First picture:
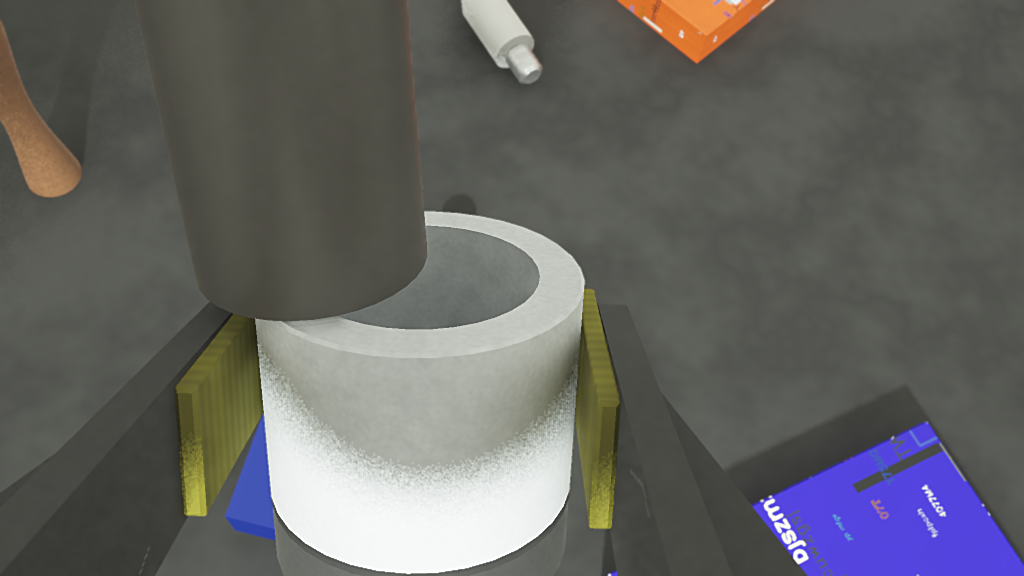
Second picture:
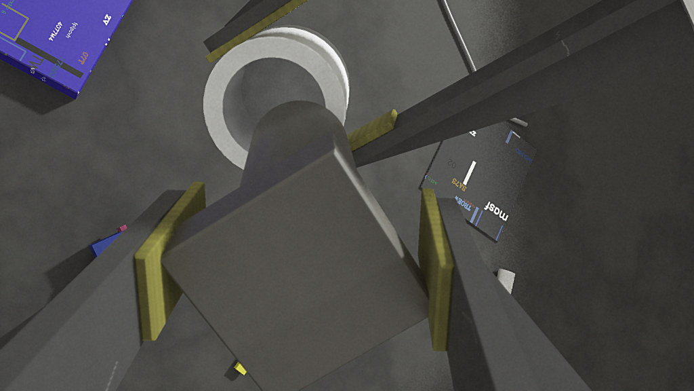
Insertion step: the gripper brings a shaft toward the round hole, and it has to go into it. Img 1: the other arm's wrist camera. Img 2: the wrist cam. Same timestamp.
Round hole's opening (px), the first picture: (420, 272)
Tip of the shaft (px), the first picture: (313, 258)
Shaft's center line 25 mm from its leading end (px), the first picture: (283, 57)
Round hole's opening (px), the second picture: (274, 110)
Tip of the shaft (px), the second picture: (300, 148)
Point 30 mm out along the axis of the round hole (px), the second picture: (256, 135)
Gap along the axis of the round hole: 1.6 mm
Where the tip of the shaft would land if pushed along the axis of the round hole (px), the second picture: (300, 147)
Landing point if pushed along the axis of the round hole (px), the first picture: (314, 270)
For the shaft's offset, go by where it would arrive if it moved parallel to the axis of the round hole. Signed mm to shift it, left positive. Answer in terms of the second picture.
7.3 mm
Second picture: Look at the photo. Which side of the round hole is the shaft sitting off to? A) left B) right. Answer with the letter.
B
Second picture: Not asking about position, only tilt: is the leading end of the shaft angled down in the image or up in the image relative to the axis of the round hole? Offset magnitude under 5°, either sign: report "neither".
neither
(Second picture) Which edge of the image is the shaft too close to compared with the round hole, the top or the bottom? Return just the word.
bottom
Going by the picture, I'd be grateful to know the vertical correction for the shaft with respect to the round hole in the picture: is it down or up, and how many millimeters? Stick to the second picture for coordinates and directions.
Up, 10.7 mm
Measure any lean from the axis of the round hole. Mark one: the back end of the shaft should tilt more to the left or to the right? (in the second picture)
left
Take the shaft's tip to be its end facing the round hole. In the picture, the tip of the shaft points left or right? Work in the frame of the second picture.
left
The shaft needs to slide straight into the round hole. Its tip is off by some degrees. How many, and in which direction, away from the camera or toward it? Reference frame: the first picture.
4 degrees, away from the camera.
